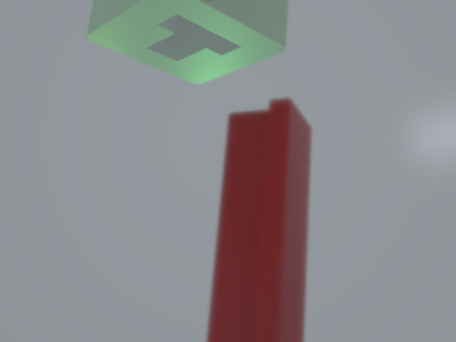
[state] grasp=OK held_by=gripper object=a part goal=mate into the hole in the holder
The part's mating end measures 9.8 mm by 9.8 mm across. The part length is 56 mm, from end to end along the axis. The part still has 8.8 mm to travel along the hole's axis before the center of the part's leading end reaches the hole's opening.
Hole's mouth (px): [185, 43]
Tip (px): [267, 114]
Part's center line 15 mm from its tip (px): [259, 223]
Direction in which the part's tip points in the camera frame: [0.09, -0.93, 0.35]
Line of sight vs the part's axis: 67°
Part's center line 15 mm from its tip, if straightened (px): [259, 225]
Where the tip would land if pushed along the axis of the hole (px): [271, 55]
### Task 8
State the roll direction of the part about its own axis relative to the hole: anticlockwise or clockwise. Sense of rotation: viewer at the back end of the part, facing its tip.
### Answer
Clockwise
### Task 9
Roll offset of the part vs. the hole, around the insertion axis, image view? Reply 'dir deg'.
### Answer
cw 24
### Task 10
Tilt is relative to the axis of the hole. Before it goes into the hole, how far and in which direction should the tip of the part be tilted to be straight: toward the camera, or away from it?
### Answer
3° toward the camera
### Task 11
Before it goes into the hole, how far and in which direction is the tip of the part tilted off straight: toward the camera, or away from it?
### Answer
3° away from the camera
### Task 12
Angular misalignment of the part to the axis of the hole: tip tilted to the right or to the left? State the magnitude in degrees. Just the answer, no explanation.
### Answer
0°
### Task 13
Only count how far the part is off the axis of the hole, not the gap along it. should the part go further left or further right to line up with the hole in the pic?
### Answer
further left
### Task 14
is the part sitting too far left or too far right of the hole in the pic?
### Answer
too far right
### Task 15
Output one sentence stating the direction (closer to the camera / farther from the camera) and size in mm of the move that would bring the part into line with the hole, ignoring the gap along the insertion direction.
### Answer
Move it 1.0 mm closer to the camera.
